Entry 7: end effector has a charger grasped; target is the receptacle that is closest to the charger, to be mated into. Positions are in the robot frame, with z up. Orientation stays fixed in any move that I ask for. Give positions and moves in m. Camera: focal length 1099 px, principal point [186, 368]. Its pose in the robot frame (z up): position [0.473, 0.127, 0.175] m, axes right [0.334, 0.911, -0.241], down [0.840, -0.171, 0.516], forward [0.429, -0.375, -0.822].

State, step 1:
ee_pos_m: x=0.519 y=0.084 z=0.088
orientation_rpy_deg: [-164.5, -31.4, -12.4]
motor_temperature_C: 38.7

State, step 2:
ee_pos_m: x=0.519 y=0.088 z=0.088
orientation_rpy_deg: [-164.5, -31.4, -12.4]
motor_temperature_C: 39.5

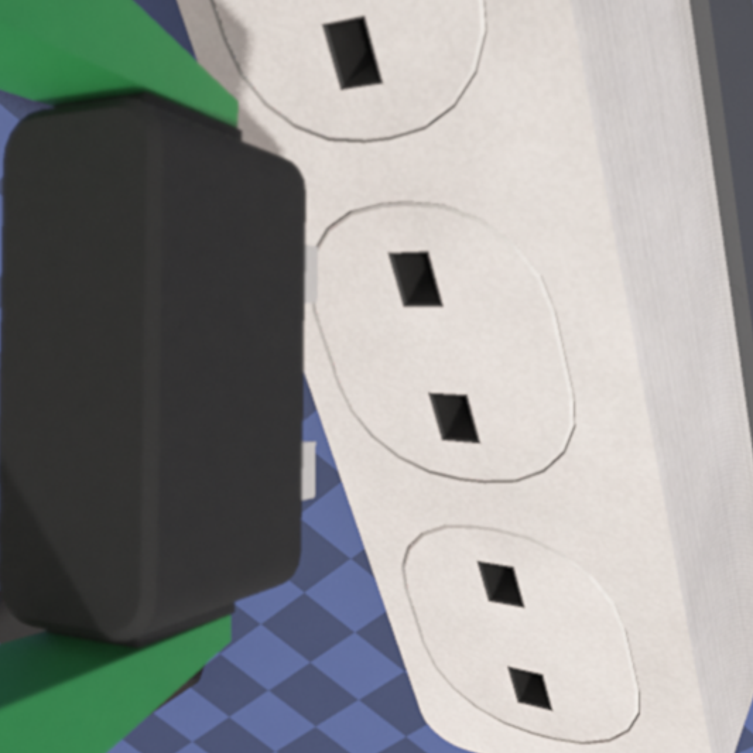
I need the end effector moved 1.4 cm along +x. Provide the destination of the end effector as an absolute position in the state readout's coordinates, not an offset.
x=0.533 y=0.088 z=0.088
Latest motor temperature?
39.5 C
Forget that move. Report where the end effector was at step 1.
x=0.519 y=0.084 z=0.088
